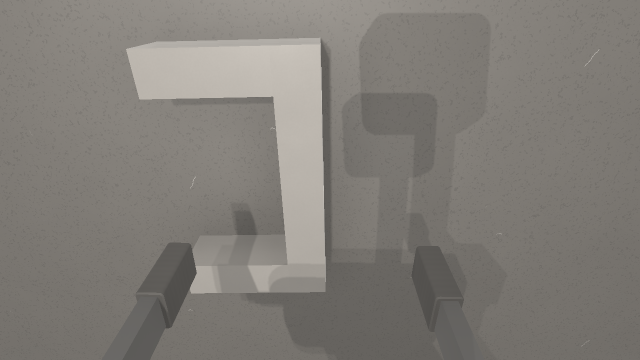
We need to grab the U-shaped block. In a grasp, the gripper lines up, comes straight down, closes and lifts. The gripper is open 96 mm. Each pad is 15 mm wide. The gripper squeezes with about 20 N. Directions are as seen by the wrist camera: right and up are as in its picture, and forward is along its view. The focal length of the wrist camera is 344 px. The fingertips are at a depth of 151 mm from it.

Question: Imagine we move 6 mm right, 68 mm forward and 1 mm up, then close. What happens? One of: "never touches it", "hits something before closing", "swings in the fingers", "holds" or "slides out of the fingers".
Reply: holds

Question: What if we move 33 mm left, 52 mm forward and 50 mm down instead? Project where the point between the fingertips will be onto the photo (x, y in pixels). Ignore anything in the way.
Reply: (252, 323)
